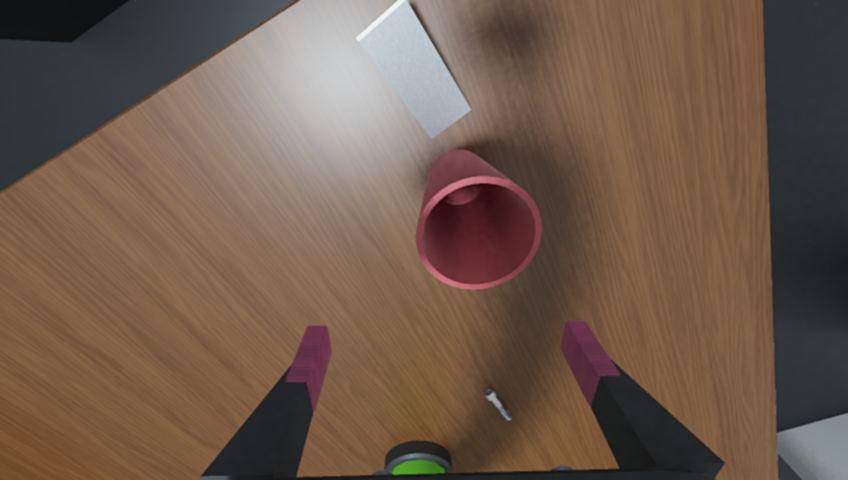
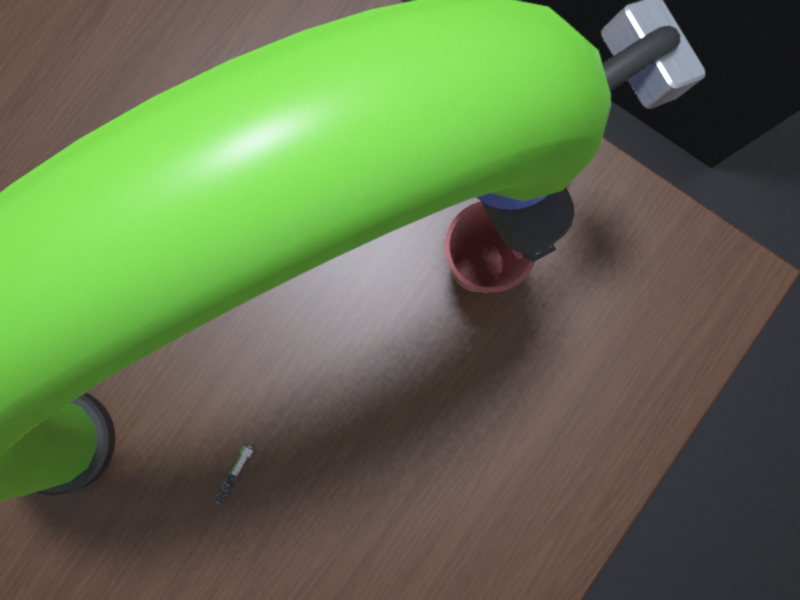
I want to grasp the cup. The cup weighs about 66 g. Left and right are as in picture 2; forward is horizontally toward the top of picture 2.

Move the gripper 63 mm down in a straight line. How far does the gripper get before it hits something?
All the way
